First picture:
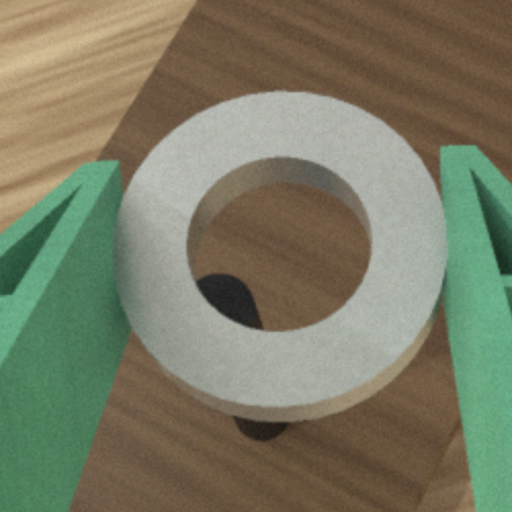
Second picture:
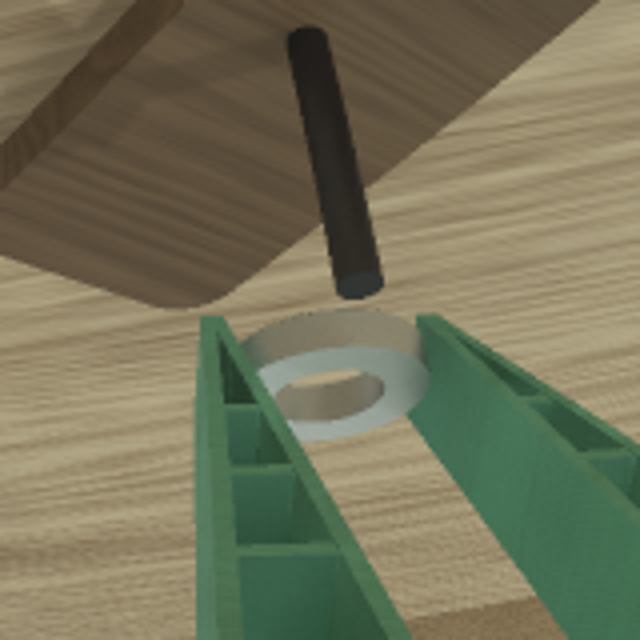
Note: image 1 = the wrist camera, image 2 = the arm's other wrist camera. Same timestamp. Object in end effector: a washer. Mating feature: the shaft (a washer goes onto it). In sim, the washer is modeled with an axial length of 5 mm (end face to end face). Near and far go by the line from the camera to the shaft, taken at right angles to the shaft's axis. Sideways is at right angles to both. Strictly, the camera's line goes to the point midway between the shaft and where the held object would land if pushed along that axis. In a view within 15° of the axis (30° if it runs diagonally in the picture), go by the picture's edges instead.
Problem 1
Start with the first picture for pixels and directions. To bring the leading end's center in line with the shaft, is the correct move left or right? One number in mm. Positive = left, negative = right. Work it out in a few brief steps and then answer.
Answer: Leading end at x=284, y=264, shaft at x=217, y=309
Gap along the axis ≈ 10.8 mm
Pushed straight on, it lands at x=293, y=302
Its miss has a component of 73.8 px right
Scale that way ≈ 11.3 px/mm
Offset = 73.8 / 11.3 = 6.5 mm
Final answer: 6.5

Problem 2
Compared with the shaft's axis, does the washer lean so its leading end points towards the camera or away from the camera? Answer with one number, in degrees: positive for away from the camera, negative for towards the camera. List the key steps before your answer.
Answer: If it were straight, the washer would be seen about 18° from end-on
It's seen about 20° from end-on
Its tail end leans 20 - 18 = 2° away from the camera, so its leading end points towards the camera
Final answer: -2

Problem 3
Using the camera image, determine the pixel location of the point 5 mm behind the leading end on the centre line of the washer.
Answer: x=279, y=243

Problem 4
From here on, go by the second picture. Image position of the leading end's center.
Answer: x=322, y=360

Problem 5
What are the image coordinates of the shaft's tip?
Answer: x=360, y=286

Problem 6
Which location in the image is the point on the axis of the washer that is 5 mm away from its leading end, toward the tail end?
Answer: x=327, y=395

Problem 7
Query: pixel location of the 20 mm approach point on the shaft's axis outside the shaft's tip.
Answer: x=384, y=422

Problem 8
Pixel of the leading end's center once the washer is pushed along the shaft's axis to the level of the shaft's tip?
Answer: x=311, y=288
